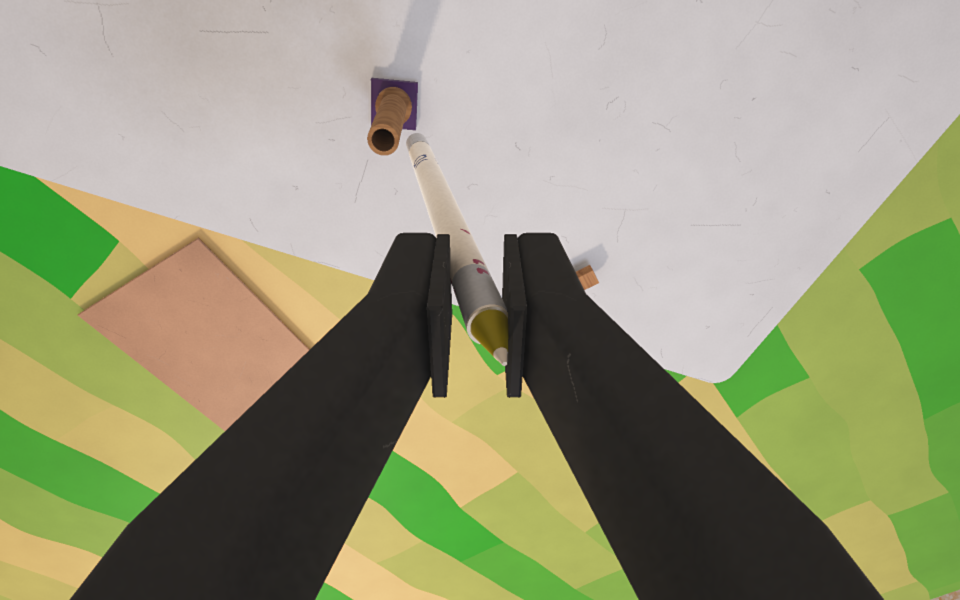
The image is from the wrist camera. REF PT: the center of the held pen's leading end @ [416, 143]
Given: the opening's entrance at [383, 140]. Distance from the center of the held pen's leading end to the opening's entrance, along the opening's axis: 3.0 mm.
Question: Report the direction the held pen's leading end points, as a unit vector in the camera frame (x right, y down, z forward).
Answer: [-0.20, -0.51, 0.84]
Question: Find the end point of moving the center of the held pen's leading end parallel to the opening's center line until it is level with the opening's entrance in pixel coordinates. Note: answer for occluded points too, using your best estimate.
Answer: [416, 140]
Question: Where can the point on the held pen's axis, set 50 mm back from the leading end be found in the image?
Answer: [437, 195]
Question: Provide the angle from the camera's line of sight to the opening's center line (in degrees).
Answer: 17 deg
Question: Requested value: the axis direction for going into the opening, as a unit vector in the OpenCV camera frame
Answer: [-0.06, -0.55, 0.83]
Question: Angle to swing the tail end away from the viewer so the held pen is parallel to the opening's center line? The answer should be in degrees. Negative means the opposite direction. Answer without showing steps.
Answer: 4
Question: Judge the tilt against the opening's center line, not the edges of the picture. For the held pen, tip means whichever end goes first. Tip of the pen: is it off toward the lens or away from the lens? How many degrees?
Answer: Away from the lens, 4°
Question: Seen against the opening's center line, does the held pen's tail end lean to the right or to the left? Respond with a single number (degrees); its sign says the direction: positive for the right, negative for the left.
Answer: 7
